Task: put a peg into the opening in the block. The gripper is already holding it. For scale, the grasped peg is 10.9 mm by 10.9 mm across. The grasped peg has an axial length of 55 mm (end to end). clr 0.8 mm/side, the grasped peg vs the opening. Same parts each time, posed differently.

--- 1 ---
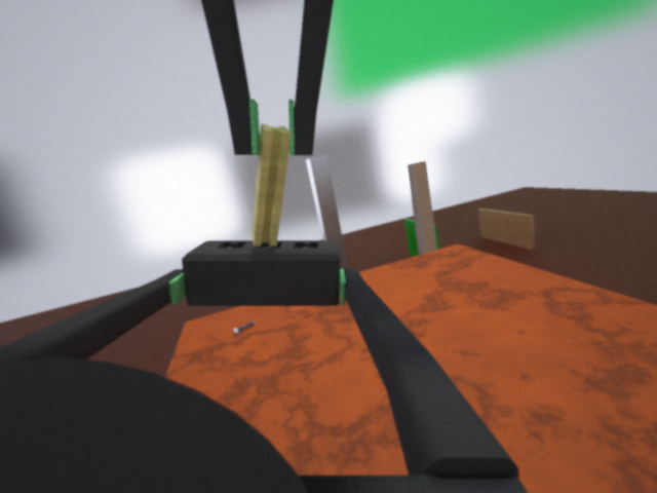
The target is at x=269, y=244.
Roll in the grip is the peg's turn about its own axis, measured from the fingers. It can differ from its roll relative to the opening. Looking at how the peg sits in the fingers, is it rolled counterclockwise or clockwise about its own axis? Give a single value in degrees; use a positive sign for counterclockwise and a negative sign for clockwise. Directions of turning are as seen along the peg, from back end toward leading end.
13.9
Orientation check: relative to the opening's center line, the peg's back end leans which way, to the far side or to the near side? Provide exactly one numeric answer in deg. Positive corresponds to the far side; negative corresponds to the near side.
-16.5
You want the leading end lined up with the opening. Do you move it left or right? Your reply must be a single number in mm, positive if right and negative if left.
2.6
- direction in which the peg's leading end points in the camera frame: [-0.19, 0.86, 0.48]

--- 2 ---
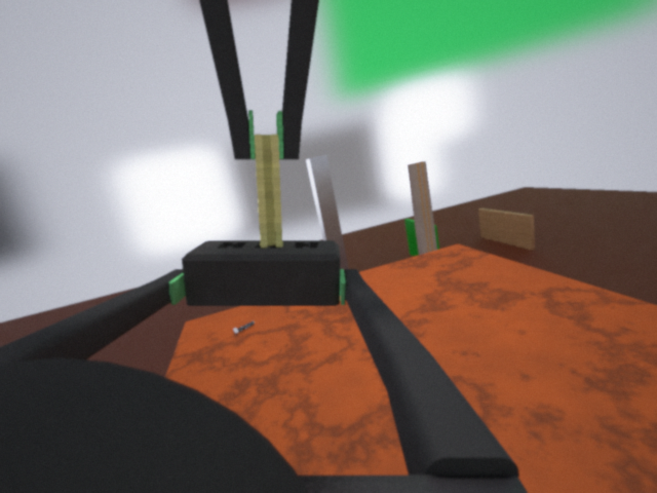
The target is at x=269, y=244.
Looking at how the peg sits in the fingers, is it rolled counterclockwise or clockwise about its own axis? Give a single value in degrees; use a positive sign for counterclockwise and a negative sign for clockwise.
0.0
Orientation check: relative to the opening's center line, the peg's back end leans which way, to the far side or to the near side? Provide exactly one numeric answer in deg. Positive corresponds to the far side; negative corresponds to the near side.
0.2
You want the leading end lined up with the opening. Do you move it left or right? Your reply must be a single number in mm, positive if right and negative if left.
-1.1
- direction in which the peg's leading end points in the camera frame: [0.00, 0.97, 0.25]

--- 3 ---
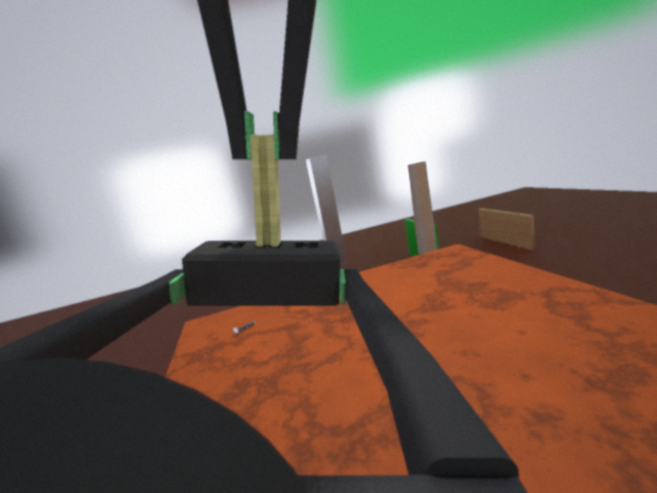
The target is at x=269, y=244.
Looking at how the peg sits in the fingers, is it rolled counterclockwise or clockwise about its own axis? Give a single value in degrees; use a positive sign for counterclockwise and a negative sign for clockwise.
0.0
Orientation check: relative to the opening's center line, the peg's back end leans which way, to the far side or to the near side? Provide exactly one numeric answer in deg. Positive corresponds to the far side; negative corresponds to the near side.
0.0
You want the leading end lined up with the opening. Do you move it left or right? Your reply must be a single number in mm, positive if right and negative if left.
0.0
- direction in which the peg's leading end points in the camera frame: [0.00, 0.97, 0.25]
